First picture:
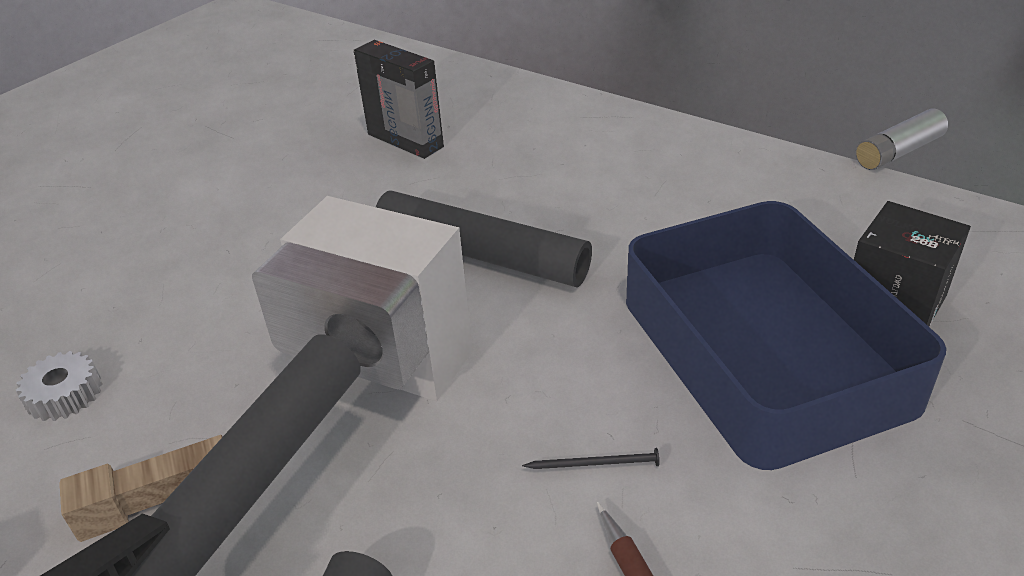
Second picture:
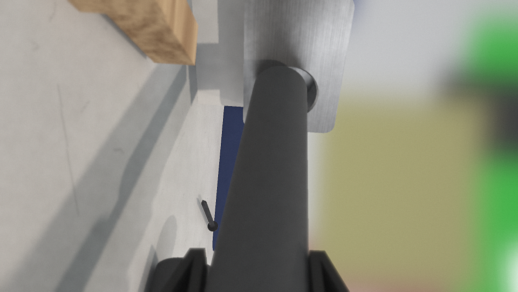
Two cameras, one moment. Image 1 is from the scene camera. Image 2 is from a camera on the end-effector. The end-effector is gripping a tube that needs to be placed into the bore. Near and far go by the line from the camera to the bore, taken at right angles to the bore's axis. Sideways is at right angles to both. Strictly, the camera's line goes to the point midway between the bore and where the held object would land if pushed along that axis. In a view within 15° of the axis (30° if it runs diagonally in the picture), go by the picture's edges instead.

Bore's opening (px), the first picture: (353,340)
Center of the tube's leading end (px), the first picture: (335,357)
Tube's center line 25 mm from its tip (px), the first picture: (303,394)
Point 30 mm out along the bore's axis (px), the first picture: (316,384)
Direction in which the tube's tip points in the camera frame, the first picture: [0.44, -0.62, 0.66]
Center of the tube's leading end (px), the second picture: (280,91)
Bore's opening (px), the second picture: (288,93)
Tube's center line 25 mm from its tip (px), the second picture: (277,115)
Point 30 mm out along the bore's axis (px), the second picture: (288,123)
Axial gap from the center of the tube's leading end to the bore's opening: 8.5 mm
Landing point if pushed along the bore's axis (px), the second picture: (280,83)
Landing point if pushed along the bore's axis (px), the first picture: (345,345)
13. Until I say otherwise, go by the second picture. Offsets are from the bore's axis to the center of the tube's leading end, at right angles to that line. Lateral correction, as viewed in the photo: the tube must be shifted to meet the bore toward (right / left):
Right
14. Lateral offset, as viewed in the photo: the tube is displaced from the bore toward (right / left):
Left
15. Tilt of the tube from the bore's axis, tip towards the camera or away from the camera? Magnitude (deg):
1.0° away
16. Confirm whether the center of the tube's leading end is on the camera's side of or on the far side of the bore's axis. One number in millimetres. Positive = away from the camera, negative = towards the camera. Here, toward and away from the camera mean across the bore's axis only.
-5.8
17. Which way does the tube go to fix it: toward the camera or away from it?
Away from the camera, 5.8 mm.
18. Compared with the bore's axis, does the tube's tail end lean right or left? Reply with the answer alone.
Left
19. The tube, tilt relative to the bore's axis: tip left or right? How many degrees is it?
1.5° right
